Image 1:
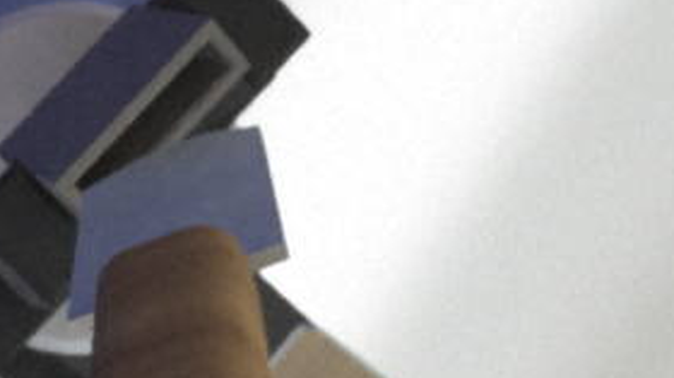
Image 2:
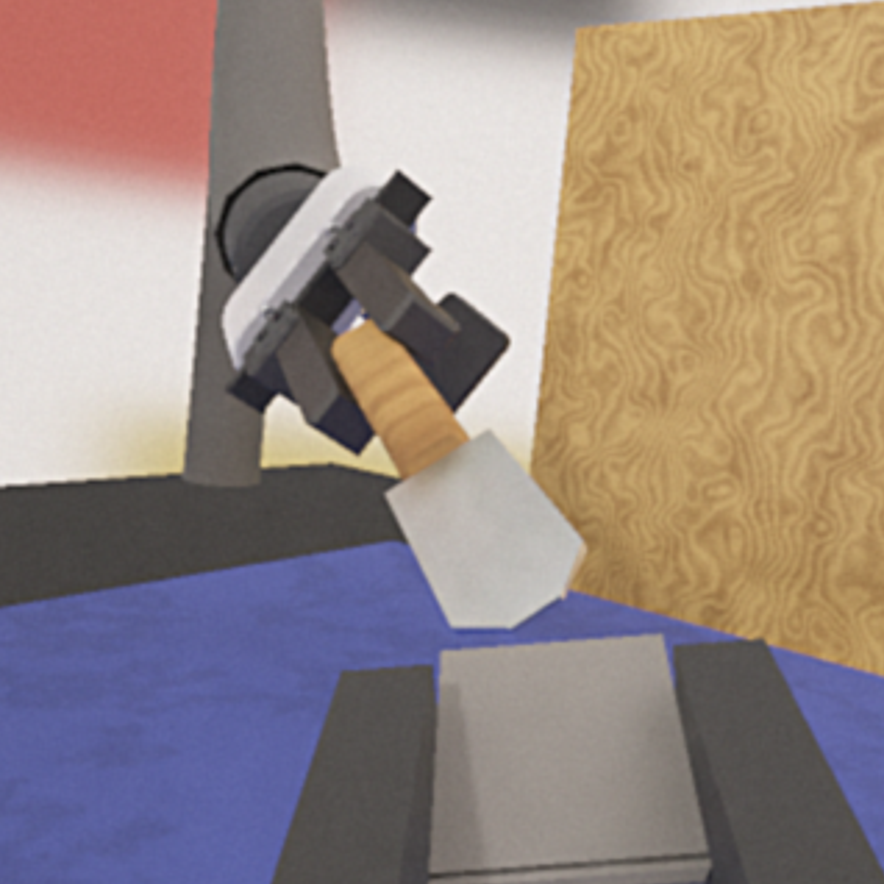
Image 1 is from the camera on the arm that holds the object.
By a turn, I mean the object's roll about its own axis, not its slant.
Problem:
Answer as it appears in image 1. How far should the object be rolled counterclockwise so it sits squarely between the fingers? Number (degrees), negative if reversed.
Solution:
-21.6
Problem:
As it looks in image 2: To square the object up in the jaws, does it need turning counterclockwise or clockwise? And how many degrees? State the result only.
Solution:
counterclockwise, 21.6°
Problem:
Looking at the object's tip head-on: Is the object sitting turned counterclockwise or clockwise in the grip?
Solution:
clockwise
